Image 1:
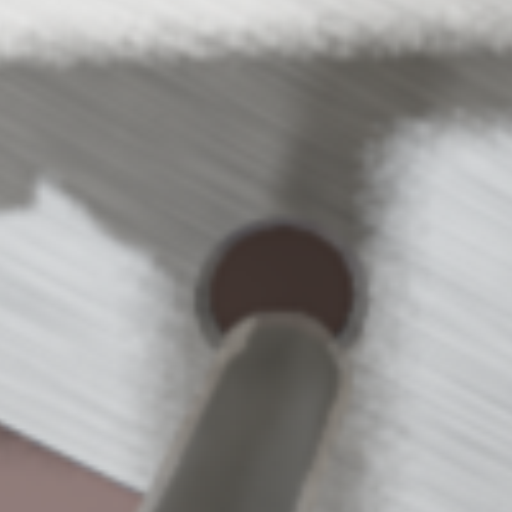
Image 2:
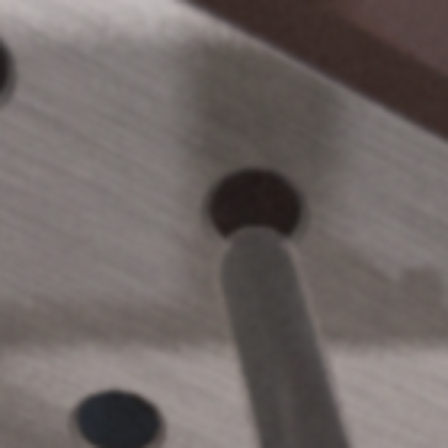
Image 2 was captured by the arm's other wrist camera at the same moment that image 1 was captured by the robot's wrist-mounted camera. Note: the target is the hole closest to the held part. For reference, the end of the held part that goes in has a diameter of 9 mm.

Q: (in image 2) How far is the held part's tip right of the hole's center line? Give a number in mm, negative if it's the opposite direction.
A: -0.1
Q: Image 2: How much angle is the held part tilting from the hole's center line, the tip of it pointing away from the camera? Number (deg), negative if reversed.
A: -1
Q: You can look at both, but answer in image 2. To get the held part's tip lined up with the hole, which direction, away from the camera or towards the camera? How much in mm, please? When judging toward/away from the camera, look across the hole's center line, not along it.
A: 1.1 mm away
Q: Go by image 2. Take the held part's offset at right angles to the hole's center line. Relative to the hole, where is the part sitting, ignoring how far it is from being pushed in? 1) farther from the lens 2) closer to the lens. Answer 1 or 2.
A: 2
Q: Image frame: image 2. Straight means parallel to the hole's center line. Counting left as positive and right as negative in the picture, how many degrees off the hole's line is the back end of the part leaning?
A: -9°
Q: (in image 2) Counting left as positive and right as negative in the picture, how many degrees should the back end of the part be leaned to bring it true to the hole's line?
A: 9°
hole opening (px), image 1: (282, 300)
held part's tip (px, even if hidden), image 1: (285, 373)
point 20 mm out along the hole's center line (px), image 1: (286, 418)
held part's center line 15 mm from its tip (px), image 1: (246, 464)
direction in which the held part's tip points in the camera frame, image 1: [0.23, -0.45, 0.86]
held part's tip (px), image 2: (253, 260)
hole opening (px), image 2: (255, 216)
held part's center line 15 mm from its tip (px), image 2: (278, 350)
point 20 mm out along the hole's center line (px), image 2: (253, 325)
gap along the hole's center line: 10.2 mm
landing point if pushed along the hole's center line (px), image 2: (254, 207)
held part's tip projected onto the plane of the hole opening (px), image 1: (283, 315)
